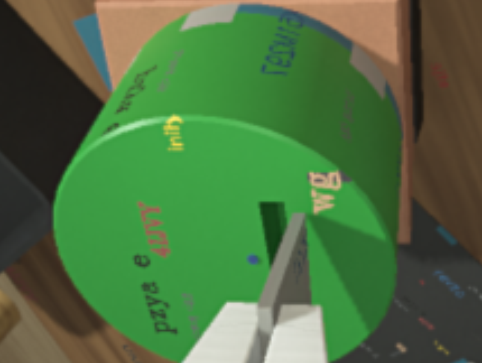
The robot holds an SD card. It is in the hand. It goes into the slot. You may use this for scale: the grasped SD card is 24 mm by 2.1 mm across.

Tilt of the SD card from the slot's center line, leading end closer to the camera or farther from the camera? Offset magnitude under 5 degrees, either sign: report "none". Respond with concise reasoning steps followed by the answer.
Leading end at [304, 275]
10 mm back along its center line: [295, 304]
If it were straight, that would be at [296, 317]
The difference has a component of 10.7 px closer to the camera
At about 4.16 px/mm, that's 10.7 / 4.16 = 2.6 mm
Its rear end leans asin(2.6 / 10) = 15° that way, so its leading end points farther from the camera
Final answer: farther
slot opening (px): [280, 259]
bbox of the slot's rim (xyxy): [258, 201, 301, 311]
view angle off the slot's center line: 44 degrees
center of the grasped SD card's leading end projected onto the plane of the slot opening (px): [307, 258]
